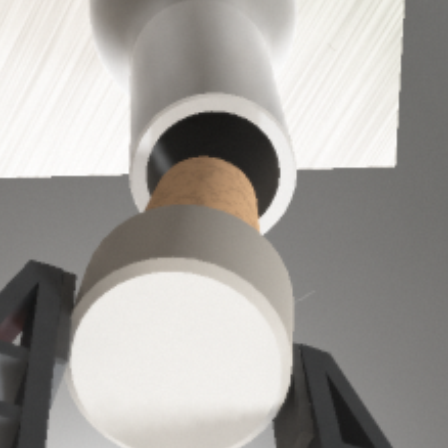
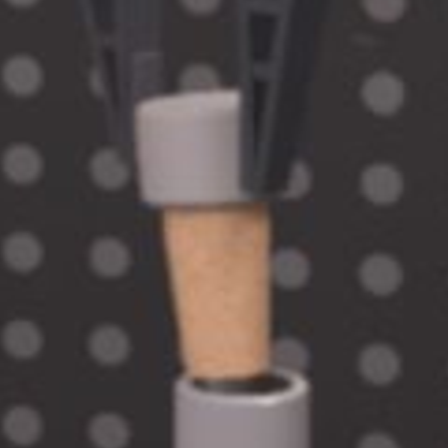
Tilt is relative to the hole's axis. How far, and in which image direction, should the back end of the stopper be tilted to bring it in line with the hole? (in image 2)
4.9° to the right
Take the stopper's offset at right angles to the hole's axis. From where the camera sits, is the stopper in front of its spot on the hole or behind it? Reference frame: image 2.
in front
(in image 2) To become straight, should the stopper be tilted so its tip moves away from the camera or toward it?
It should be tilted so its tip moves away from the camera.
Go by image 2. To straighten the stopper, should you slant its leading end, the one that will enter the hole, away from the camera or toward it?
away
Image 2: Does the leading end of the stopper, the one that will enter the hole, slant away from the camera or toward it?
toward
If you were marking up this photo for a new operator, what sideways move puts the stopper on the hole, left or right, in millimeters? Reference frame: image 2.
Right, 2 mm
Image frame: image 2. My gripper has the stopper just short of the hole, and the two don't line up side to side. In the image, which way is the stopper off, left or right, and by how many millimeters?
Left, 2 mm
